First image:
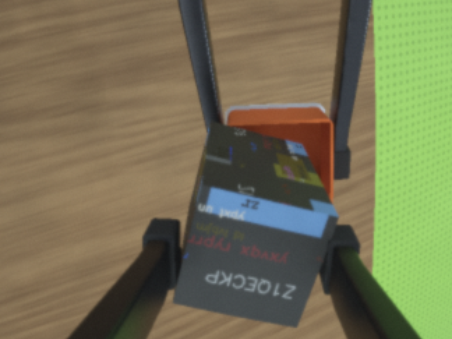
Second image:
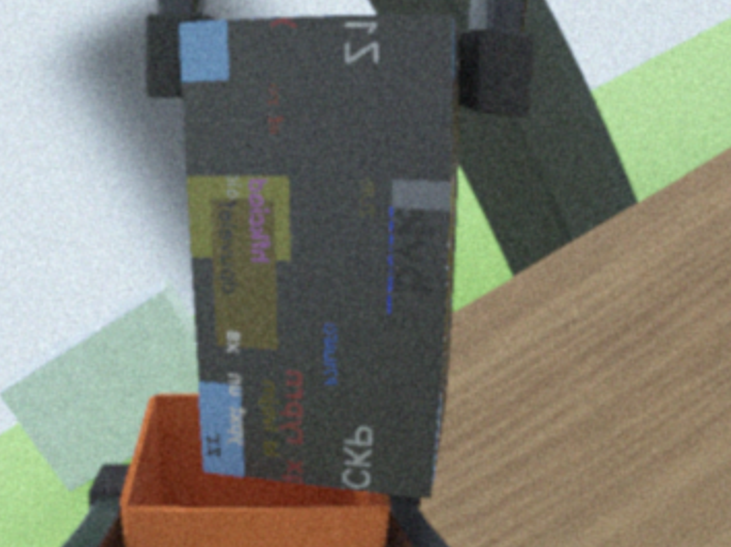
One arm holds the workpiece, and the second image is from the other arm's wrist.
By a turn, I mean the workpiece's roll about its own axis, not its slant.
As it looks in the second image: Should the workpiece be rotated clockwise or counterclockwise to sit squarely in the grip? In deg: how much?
Counterclockwise, 13.4°

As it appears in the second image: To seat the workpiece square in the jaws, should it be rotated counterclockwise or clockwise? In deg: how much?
Counterclockwise, 13.4°

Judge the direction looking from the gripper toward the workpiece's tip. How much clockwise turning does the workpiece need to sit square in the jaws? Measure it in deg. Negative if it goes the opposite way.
-13.4

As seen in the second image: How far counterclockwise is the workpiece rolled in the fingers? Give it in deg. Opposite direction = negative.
-13.4
